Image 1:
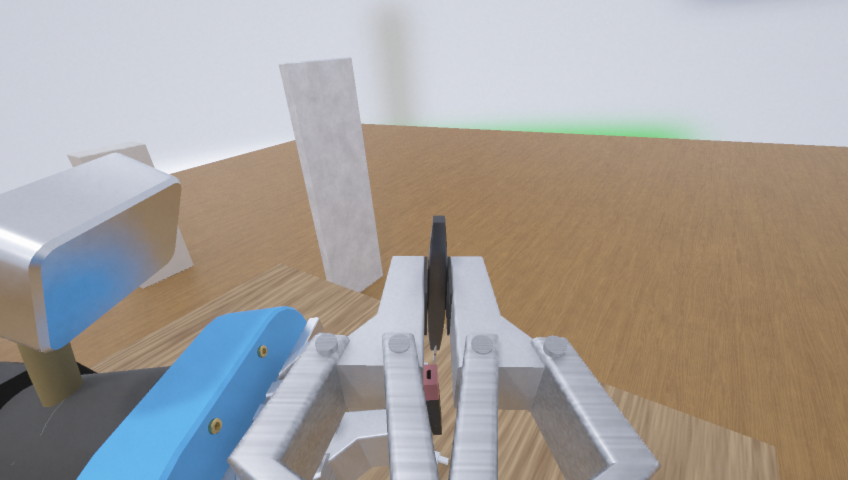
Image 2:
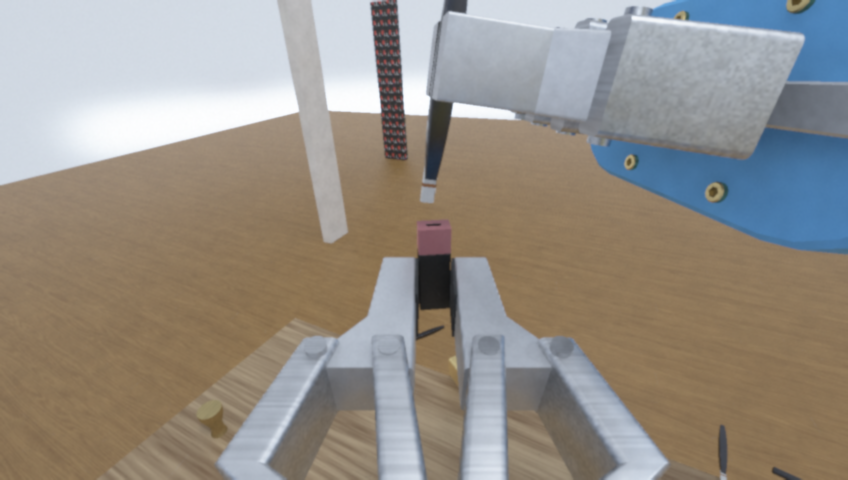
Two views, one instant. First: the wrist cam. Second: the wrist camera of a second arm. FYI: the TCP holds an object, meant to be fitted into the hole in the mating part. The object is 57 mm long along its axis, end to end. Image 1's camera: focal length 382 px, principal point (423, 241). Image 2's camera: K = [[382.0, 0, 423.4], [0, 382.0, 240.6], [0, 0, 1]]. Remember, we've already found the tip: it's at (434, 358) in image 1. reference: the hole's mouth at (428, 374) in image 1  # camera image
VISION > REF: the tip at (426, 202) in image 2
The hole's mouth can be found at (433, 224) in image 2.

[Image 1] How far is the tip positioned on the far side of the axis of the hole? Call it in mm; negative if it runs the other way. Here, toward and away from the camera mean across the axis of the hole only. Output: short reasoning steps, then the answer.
Image 1: tip at (434, 358), hole at (428, 374)
Image 2: tip at (426, 202), hole at (433, 224)
Let g be the gap along the axis, d the offset away from image 1's camera, and s the offset to the right in image 1
s ≈ 2.5 mm
In image 1 it looks 4.8 mm out along the axis: 0.67 g + 0.74 d - 0.01 s = 4.8
In image 2 it looks 6.1 mm out along the axis: 0.9 g - 0.08 d + 0.43 s = 6.1
Solving: g = 5.7 mm, d = 1.4 mm
Final answer: +1.4
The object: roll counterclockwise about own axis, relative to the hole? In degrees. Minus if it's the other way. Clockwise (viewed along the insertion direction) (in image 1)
0
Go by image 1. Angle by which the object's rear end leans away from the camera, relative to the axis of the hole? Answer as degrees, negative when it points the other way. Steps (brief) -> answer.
Tip at (434, 358)
50 mm back along its center line: (438, 241)
If it were straight, that would be at (422, 226)
The difference has a component of 13.8 px toward the camera
At about 1.73 px/mm, that's 13.8 / 1.73 = 8.0 mm
Its rear end leans asin(8.0 / 50) = 9° that way, so its tip points away from the camera
Final answer: -9
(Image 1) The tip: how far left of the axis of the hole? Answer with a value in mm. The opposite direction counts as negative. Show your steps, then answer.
Tip at (434, 358), hole at (428, 374)
Gap along the axis ≈ 5.7 mm
Pushed straight in, it lands at (435, 370)
Its miss has a component of 7.3 px right
Scale that way ≈ 2.91 px/mm
Offset = 7.3 / 2.91 = 2.5 mm
Final answer: -2.5
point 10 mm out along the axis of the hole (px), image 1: (426, 352)
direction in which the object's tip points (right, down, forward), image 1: [0.00, 0.79, 0.61]
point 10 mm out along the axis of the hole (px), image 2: (433, 189)
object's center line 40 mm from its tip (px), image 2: (450, 35)
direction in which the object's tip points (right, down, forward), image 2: [-0.13, 0.91, 0.38]
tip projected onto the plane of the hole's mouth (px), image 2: (427, 221)
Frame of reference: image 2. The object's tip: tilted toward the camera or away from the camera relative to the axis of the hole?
toward
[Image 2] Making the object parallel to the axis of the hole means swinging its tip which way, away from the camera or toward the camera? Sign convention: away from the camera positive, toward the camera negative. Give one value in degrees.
+6
